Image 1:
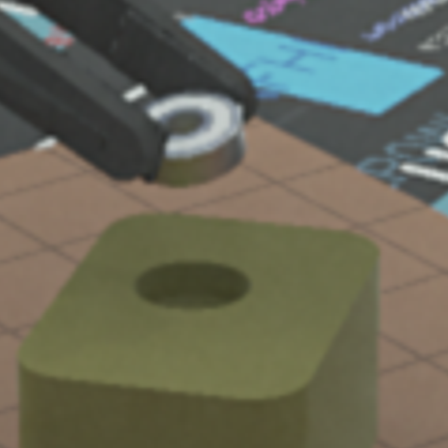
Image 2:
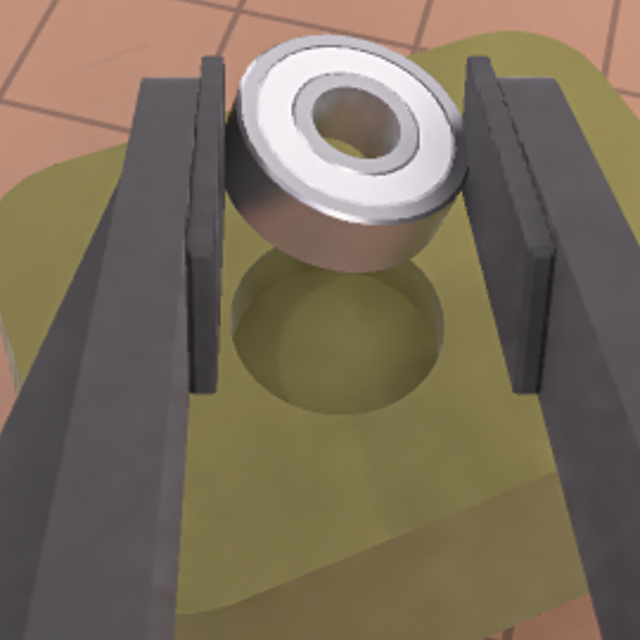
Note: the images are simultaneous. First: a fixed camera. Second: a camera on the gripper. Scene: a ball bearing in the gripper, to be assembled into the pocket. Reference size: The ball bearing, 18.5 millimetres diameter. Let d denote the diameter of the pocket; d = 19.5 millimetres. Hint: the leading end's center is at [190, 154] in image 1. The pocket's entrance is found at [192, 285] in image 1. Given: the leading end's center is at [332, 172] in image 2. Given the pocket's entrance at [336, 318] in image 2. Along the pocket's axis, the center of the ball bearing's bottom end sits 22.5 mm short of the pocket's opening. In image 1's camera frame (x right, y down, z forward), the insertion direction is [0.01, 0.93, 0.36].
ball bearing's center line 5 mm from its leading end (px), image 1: [185, 129]
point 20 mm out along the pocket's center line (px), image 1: [191, 173]
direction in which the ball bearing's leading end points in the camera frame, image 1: [0.16, 0.83, 0.53]
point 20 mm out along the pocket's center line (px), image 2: [347, 180]
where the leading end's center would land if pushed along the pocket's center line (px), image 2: [323, 330]
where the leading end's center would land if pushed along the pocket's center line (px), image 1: [191, 280]
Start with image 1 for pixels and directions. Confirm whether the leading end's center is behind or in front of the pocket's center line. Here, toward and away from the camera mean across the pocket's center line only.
behind
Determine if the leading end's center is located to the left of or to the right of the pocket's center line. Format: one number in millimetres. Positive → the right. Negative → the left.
-0.2
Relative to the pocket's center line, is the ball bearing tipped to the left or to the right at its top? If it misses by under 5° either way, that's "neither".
left
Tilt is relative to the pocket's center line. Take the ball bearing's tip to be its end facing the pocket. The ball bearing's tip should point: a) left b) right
a
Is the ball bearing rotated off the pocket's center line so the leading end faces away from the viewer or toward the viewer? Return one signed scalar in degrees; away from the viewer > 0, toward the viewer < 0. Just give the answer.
11
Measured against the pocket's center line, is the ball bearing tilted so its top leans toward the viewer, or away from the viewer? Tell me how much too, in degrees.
11° toward
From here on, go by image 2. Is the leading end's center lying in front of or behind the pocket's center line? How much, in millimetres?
1.4 mm in front
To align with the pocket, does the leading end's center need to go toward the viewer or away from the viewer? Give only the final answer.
away
